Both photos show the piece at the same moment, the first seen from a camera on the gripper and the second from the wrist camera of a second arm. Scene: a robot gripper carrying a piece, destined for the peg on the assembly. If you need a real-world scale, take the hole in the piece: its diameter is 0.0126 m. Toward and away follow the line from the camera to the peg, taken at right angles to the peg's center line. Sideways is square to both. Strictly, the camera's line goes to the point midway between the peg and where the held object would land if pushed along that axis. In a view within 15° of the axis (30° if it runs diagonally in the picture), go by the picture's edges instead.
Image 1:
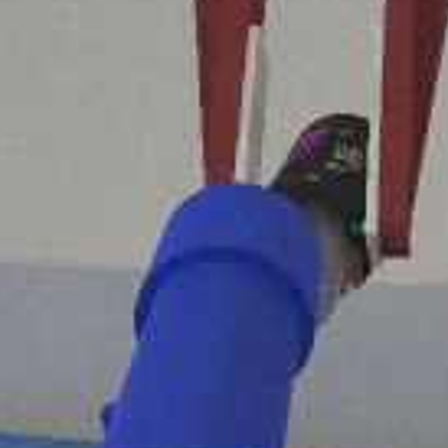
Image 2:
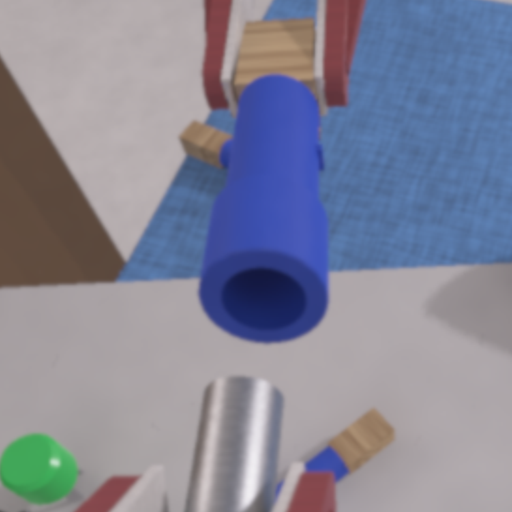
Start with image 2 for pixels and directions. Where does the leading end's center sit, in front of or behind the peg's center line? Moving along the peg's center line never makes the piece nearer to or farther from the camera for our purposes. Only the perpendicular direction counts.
in front
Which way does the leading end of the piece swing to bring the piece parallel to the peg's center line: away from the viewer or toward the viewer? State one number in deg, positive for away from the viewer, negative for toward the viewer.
+8
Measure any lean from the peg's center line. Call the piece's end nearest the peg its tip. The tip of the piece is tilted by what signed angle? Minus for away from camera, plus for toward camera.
+8°
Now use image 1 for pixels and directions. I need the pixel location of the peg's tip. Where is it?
(291, 293)
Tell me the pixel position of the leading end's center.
(242, 256)
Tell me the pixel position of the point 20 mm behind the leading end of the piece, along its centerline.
(223, 335)
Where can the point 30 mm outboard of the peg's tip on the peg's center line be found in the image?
(252, 383)
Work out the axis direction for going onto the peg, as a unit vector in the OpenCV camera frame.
[0.01, -0.39, 0.92]
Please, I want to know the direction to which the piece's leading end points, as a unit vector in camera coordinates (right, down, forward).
[-0.05, -0.50, 0.86]
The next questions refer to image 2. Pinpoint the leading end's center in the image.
(264, 300)
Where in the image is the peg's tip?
(244, 398)
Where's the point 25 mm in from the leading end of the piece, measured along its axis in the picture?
(272, 201)
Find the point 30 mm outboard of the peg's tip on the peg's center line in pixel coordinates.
(263, 251)
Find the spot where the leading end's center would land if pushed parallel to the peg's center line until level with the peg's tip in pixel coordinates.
(256, 364)
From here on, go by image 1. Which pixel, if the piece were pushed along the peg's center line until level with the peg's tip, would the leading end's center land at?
(258, 229)
